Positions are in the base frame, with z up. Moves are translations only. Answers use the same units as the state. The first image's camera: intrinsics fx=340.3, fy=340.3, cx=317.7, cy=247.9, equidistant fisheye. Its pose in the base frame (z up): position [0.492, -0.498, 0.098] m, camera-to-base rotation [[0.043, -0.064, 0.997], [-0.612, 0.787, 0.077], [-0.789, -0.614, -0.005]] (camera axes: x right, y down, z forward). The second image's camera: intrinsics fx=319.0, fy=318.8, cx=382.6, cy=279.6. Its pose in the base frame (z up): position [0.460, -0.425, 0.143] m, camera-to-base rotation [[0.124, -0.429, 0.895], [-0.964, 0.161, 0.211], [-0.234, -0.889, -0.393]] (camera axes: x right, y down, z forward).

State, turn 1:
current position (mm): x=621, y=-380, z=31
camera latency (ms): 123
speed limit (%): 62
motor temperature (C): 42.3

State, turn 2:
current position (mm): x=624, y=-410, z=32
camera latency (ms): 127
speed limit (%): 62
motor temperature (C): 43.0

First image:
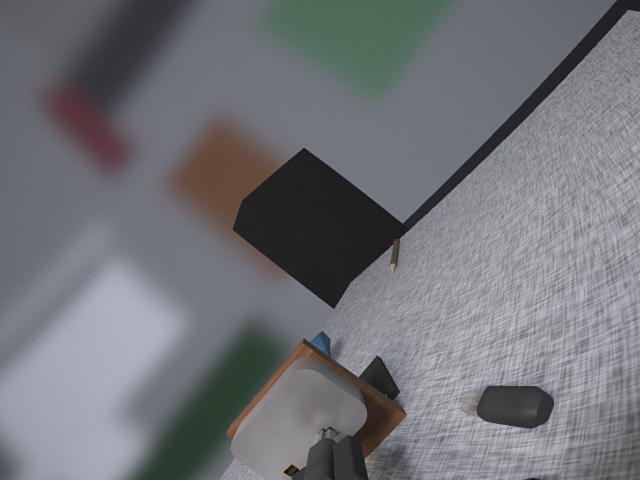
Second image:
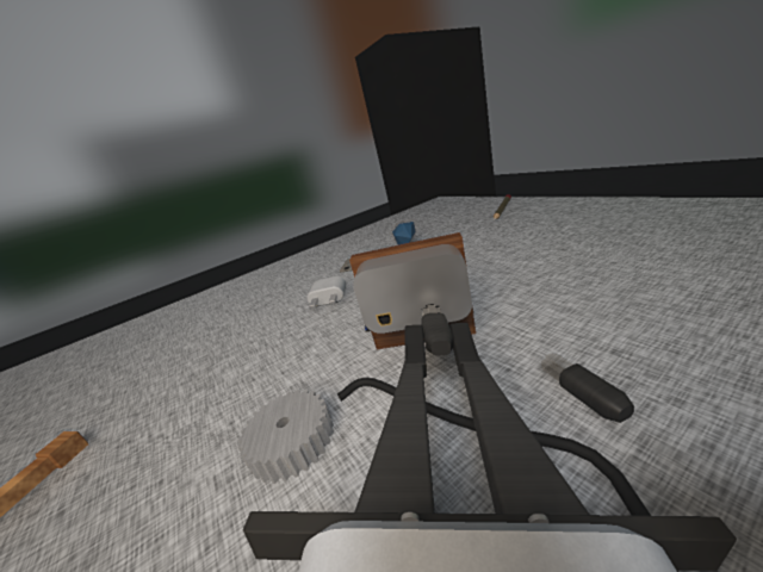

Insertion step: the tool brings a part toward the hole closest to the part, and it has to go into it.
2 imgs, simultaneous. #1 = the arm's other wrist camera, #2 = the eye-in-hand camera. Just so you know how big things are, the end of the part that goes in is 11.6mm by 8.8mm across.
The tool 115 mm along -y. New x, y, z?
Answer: x=624, y=-525, z=32
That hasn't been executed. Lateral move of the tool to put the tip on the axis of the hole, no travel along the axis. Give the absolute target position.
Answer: x=624, y=-410, z=31
